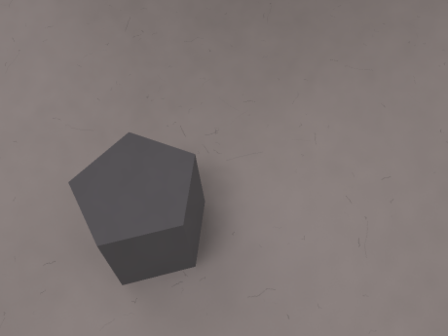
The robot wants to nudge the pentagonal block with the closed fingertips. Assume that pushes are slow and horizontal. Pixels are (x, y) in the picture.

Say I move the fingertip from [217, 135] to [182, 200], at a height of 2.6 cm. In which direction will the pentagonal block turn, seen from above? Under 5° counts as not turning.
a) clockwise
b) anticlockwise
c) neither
a
